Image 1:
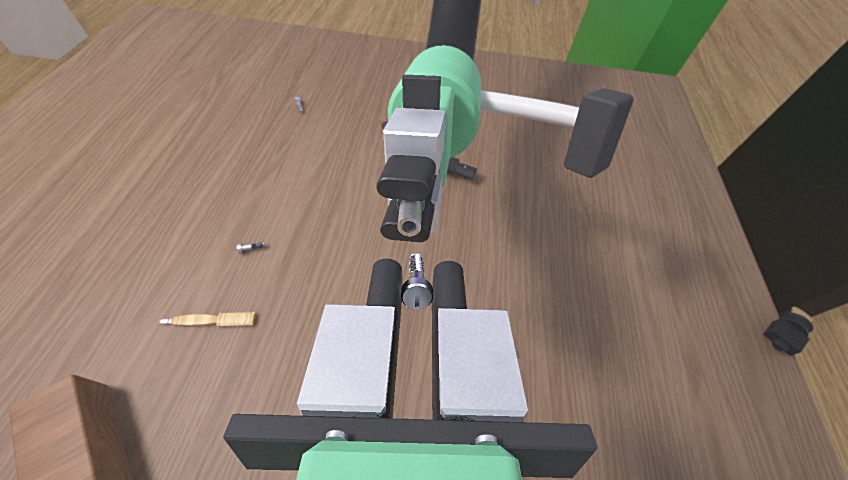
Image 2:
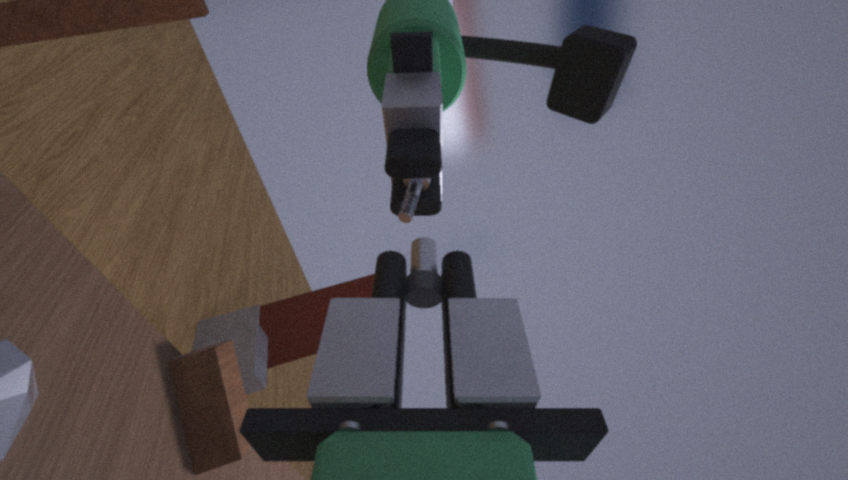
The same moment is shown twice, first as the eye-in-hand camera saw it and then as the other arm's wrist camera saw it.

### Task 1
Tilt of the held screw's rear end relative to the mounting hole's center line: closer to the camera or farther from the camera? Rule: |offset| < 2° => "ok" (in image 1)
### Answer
Closer
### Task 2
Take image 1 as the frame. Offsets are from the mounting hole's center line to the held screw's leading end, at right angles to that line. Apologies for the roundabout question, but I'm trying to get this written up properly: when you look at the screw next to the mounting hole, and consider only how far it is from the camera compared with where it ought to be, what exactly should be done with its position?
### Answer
Move it closer to the camera
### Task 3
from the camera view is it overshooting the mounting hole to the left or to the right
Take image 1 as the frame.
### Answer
to the right
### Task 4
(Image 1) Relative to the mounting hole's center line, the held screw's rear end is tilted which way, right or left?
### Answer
Right
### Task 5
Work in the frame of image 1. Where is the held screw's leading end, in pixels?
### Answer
(416, 259)
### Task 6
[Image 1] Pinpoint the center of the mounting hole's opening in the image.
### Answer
(409, 227)
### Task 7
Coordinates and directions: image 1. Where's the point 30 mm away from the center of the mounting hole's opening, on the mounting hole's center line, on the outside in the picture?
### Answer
(405, 277)
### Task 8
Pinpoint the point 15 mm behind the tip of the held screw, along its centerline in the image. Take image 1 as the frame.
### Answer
(416, 279)
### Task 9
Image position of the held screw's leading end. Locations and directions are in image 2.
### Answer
(404, 218)
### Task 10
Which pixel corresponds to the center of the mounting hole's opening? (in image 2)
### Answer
(423, 246)
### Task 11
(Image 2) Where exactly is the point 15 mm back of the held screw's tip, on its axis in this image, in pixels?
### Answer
(412, 193)
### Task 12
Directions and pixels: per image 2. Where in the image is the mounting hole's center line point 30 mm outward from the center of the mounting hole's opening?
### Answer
(423, 195)
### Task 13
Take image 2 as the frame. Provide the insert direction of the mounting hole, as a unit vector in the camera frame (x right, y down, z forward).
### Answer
[0.00, 0.74, -0.67]
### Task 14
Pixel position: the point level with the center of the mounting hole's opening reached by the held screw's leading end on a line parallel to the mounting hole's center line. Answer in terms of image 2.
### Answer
(403, 240)
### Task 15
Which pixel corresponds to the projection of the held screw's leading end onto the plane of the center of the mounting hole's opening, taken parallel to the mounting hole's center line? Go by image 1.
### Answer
(417, 241)
